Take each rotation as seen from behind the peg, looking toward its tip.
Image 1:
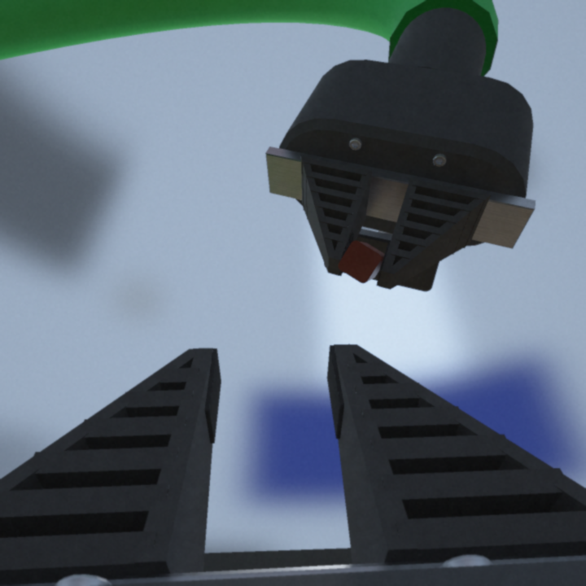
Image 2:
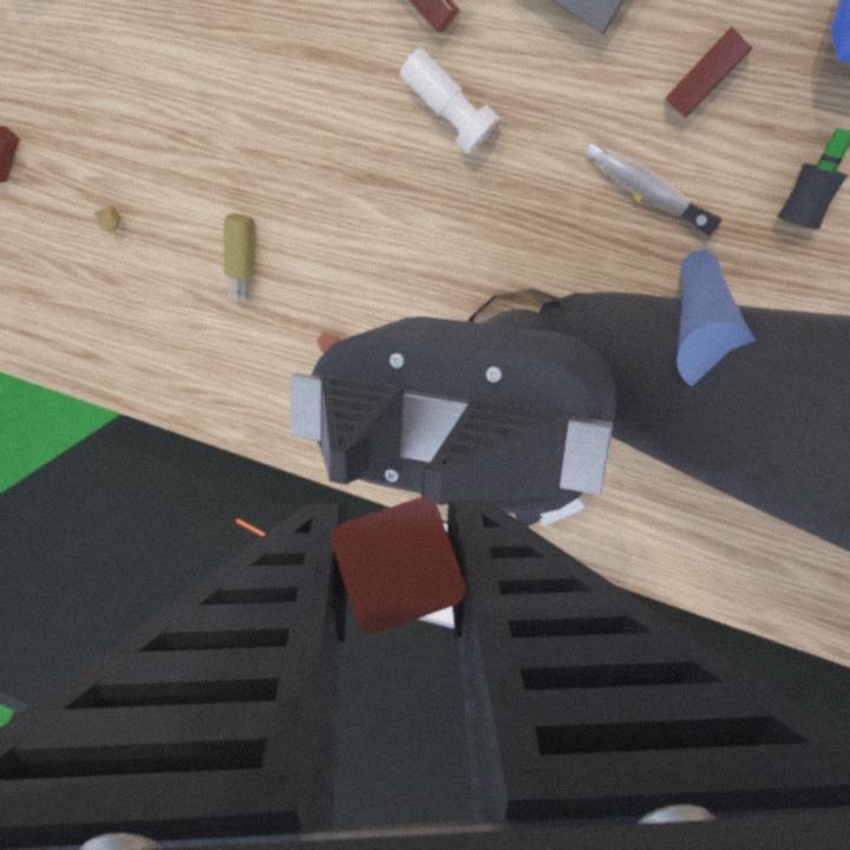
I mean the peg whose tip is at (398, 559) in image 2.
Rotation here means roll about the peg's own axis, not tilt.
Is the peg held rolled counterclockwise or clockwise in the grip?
counterclockwise
